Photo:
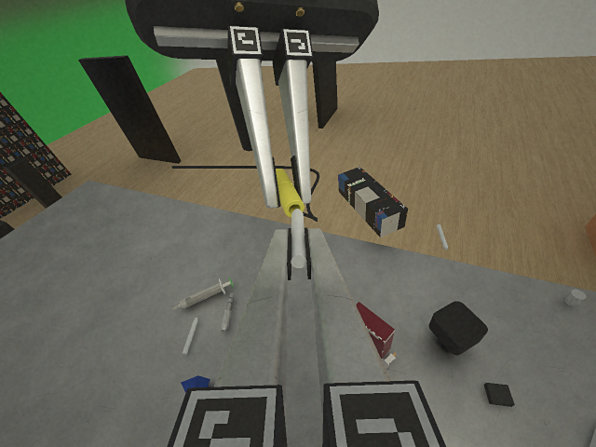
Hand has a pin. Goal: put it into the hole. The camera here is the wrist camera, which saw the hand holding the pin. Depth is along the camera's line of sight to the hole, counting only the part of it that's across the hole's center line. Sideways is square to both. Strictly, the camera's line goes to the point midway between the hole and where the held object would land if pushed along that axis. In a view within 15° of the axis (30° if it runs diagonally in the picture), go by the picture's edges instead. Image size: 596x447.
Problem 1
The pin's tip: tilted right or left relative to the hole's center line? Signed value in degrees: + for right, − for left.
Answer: +10.1
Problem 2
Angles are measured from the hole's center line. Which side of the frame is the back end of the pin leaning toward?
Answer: Left
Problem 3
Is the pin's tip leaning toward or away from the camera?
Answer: It's leaning away from the camera.
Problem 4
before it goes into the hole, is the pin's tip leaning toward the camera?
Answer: no
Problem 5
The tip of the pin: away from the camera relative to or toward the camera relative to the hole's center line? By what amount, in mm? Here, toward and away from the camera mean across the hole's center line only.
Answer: away, 1 mm
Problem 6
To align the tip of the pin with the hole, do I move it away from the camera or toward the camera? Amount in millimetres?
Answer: toward, 1 mm
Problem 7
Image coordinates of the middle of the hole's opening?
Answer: (294, 209)
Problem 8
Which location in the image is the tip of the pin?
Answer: (297, 212)
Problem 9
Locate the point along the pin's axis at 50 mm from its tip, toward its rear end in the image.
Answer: (298, 261)
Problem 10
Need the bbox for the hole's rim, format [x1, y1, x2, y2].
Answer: [288, 204, 300, 214]
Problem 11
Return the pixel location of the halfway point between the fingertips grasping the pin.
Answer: (298, 234)
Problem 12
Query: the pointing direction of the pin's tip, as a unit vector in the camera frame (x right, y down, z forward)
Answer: [-0.02, -0.45, 0.89]
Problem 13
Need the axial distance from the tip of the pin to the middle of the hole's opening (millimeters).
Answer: 2 mm
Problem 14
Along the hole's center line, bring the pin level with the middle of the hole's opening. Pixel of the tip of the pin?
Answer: (296, 210)
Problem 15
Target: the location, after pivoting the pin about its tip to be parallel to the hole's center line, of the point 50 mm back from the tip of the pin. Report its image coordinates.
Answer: (330, 277)
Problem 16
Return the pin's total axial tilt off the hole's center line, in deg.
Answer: 20.9°
